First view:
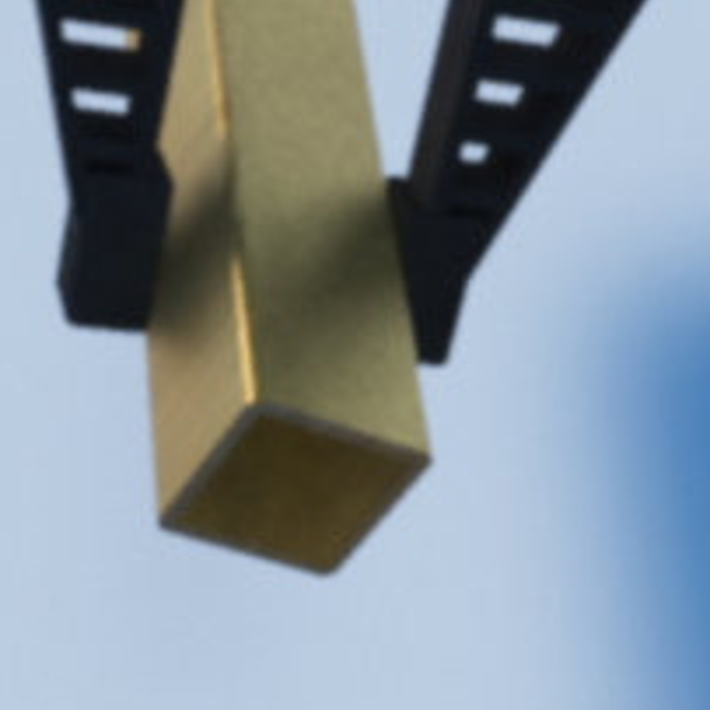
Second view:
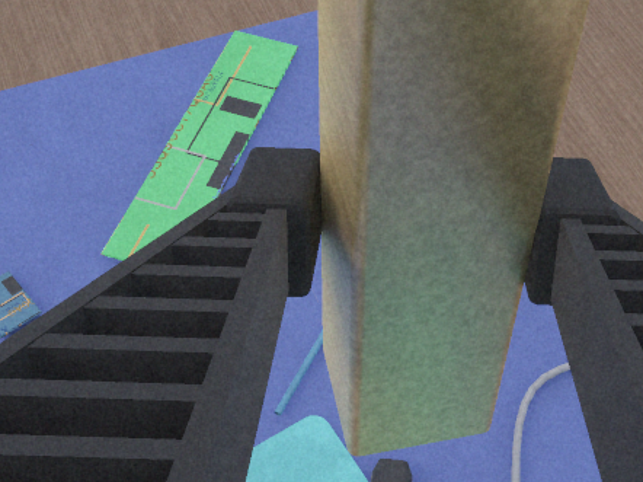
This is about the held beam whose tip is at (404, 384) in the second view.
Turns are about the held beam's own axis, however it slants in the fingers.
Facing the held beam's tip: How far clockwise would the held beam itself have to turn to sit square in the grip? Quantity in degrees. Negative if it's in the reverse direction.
-15
